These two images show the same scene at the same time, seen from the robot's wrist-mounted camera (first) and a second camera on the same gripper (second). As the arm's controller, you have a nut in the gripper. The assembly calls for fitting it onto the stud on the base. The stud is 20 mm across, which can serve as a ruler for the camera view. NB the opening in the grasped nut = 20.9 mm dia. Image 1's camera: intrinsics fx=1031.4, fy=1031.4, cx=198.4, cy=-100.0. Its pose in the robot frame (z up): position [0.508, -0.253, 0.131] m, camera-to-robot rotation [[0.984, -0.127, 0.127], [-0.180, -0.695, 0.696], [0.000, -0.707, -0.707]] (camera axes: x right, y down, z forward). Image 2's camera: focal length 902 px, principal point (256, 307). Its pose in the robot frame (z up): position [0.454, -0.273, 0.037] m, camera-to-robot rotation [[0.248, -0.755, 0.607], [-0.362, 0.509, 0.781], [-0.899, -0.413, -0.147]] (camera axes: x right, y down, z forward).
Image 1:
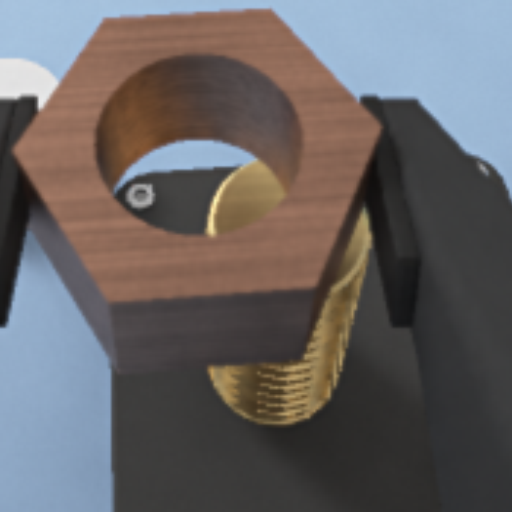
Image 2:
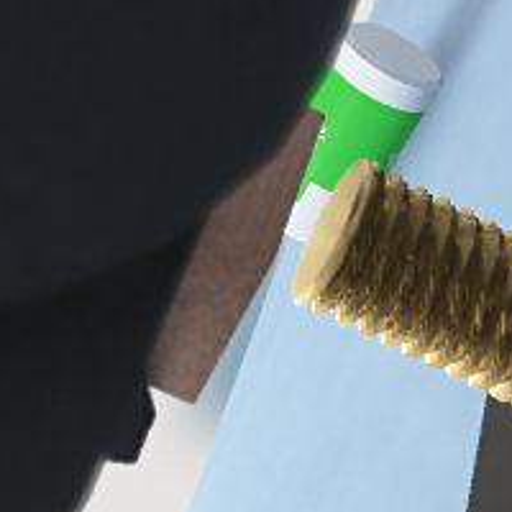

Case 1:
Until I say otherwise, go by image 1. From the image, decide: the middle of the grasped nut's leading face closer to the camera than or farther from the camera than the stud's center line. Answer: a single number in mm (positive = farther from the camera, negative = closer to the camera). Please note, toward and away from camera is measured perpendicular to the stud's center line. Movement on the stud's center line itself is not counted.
-5.0
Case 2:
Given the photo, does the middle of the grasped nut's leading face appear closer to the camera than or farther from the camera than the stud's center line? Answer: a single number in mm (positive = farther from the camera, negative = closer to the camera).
-5.0
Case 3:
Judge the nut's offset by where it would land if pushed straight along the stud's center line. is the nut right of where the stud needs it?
no
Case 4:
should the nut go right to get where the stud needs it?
yes
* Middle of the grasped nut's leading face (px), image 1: (199, 221)
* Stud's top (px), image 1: (289, 222)
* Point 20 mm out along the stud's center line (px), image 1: (301, 131)
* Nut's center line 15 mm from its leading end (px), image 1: (199, 149)
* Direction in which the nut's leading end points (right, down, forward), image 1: [0.00, 0.71, 0.71]
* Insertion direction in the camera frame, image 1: [0.00, 0.71, 0.71]
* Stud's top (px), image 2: (325, 229)
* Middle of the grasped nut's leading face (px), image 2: (248, 260)
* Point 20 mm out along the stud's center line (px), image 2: (174, 157)
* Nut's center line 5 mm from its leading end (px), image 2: (206, 241)
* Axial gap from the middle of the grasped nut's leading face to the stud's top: 8.0 mm
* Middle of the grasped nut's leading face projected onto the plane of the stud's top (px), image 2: (313, 291)
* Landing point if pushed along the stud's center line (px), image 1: (199, 254)
